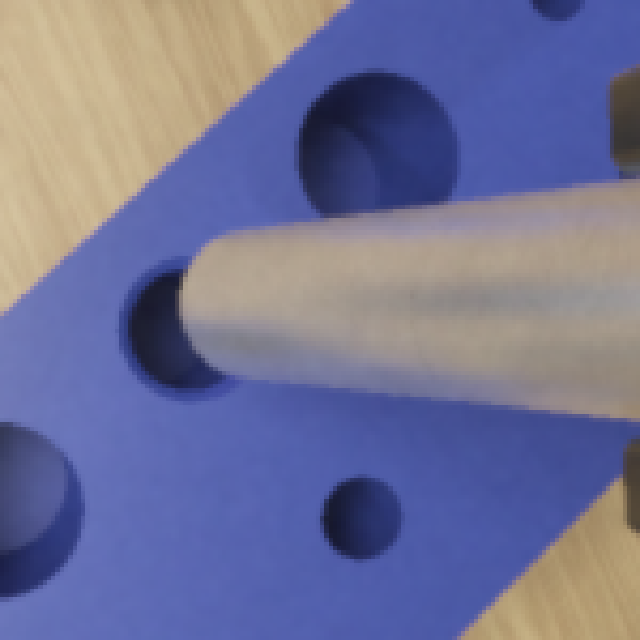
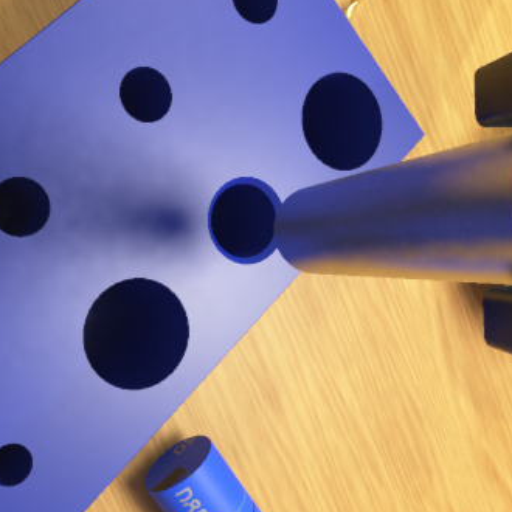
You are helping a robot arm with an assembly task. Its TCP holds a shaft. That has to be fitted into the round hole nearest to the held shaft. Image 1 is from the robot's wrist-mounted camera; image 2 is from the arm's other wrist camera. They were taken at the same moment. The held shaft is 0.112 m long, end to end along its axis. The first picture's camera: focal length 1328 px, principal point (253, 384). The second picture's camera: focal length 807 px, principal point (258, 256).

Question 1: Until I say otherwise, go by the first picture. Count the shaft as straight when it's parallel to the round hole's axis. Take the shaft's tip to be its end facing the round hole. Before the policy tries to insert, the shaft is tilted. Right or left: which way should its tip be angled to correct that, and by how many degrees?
Right, 14 degrees

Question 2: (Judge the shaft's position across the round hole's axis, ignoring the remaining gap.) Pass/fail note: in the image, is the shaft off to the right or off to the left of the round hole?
Off to the right

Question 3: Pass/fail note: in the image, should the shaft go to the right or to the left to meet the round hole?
To the left

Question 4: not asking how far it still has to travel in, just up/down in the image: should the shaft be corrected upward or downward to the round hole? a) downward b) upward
a

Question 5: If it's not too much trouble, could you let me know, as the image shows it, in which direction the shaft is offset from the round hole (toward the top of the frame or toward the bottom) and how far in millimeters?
Toward the top of the frame, 3.6 mm

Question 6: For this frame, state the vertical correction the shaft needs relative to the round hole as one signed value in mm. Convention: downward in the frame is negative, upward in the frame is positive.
-3.6 mm
